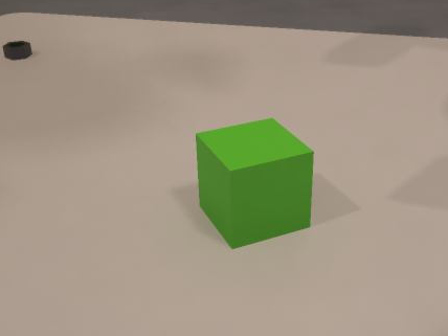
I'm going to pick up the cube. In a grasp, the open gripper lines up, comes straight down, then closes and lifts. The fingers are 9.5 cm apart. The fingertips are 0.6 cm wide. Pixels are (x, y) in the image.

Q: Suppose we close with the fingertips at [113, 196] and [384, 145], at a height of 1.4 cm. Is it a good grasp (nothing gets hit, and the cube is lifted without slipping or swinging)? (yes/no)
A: yes
